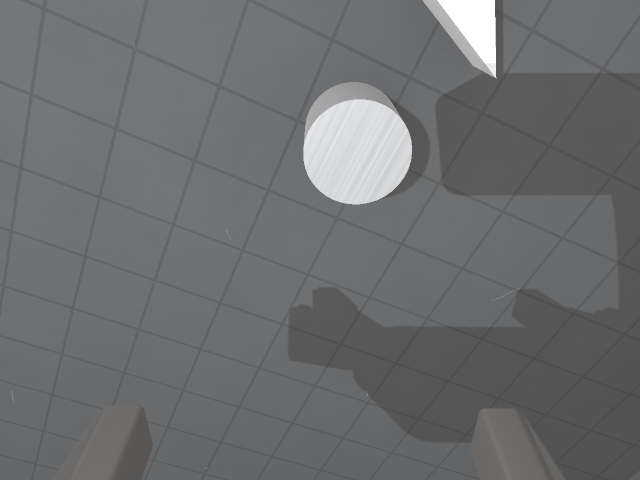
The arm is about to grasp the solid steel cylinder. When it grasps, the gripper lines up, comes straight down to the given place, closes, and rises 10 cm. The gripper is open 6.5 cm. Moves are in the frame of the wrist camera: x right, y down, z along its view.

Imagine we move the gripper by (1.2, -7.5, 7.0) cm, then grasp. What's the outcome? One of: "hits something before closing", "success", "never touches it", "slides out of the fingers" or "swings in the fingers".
success
